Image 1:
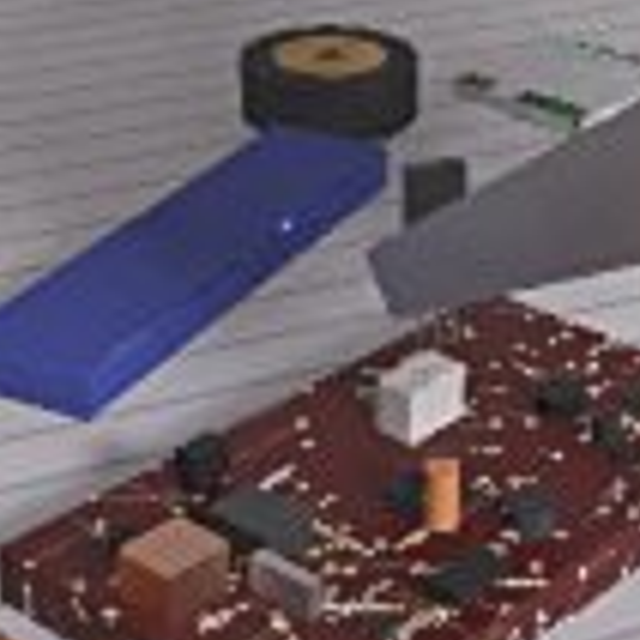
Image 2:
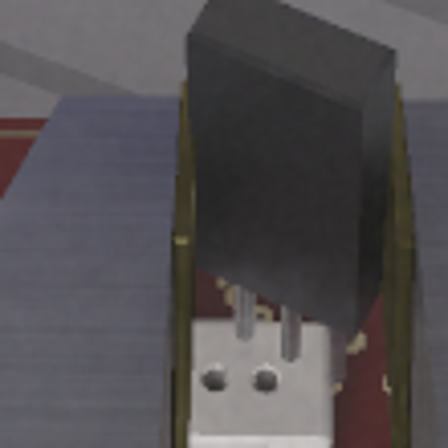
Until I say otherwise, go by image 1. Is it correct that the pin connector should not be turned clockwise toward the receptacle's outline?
Yes
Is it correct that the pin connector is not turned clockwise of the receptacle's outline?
No
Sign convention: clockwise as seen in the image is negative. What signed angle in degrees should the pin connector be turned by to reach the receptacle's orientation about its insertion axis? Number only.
26
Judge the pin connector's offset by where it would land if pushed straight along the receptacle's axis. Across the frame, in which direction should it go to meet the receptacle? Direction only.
left
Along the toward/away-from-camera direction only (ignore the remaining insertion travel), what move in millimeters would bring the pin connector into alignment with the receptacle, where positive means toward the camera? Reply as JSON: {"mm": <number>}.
{"mm": 3}
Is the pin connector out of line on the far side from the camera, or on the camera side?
On the far side from the camera, 3 mm.
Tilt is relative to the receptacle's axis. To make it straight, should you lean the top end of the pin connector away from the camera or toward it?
toward
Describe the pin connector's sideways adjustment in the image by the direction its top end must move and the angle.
Right, 3°
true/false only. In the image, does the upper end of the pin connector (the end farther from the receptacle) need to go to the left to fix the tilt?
false
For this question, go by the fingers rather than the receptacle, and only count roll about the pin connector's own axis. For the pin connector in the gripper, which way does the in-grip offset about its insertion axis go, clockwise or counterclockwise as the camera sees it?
clockwise
